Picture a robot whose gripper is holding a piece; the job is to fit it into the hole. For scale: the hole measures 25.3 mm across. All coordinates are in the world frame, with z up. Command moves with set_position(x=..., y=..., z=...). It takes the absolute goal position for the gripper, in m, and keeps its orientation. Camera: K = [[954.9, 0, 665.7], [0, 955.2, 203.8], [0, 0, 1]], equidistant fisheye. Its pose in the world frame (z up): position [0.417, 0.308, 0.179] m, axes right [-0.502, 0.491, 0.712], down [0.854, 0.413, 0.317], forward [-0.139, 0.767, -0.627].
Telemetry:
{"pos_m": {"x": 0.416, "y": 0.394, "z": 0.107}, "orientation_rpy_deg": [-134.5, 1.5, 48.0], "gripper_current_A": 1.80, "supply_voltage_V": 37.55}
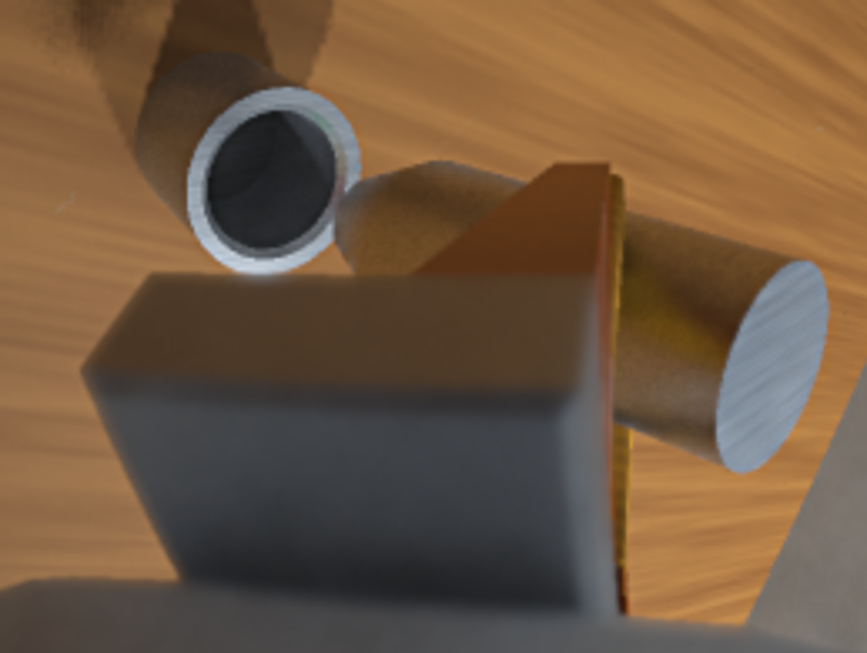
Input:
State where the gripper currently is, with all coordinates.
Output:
{"x": 0.416, "y": 0.394, "z": 0.107}
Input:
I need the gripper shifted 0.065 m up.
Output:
set_position(x=0.416, y=0.394, z=0.172)
